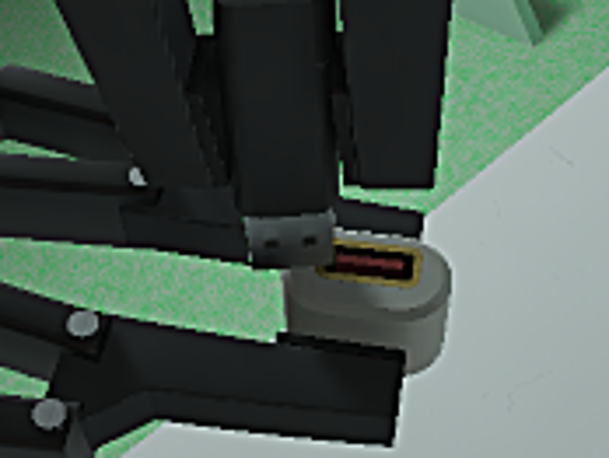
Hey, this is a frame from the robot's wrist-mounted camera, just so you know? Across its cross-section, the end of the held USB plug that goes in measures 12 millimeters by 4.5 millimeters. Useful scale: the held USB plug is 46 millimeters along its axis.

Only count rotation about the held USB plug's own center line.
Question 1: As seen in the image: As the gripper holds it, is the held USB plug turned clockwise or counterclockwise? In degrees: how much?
Counterclockwise, 11°
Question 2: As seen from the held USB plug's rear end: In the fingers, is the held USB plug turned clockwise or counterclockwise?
Counterclockwise
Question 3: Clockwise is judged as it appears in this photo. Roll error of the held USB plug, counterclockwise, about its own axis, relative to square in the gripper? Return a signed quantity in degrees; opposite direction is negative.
11
